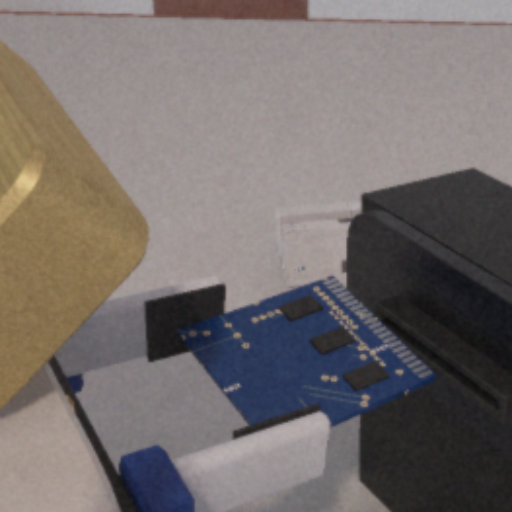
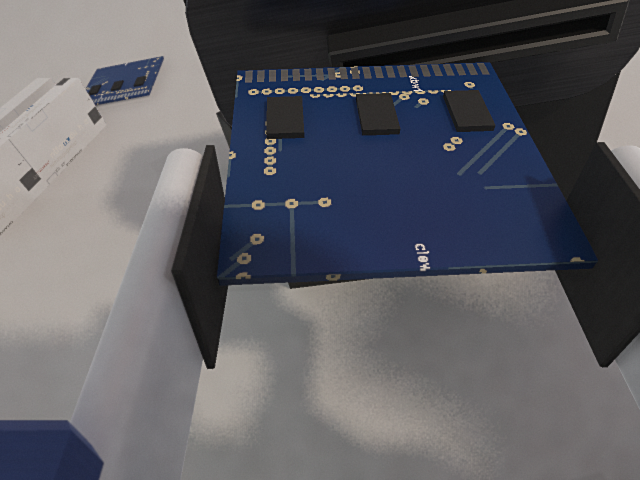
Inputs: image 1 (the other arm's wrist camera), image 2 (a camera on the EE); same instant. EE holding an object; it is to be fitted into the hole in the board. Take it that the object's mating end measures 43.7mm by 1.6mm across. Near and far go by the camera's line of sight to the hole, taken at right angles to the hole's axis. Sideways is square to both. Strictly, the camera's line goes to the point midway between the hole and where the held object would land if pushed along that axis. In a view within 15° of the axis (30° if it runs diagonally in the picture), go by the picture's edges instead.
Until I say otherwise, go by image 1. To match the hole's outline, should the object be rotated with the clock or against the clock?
against
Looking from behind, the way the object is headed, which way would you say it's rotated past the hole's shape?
Clockwise.
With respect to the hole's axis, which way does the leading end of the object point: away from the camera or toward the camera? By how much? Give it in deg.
toward, 1 deg
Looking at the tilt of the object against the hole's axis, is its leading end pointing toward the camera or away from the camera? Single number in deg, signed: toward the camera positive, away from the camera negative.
1
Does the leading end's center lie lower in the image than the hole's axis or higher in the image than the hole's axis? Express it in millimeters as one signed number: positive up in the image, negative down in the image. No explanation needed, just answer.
11.8
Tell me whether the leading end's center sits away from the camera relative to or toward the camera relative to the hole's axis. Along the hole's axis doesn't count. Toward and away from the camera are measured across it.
away
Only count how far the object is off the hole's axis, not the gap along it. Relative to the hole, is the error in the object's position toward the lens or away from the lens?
Away from the lens
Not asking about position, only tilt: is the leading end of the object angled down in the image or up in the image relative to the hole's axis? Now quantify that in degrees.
up, 3 deg
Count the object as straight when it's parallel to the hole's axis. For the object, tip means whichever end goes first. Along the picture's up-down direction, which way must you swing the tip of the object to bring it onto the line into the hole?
Downward
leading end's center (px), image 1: [381, 324]
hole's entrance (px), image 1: [434, 359]
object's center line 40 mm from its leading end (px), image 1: [235, 383]
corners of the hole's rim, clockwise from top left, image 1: [380, 313], [497, 401], [496, 411], [379, 322]
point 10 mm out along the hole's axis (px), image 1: [398, 372]
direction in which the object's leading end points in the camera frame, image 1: [0.81, -0.36, 0.47]
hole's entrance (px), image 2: [472, 48]
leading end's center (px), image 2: [364, 70]
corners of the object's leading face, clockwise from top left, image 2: [239, 69], [487, 61], [485, 70], [240, 78]
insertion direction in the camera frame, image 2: [-0.02, -0.75, 0.66]
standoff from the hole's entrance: 1.8 mm
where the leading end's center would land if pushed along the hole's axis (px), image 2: [363, 64]
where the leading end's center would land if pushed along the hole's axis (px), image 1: [388, 322]
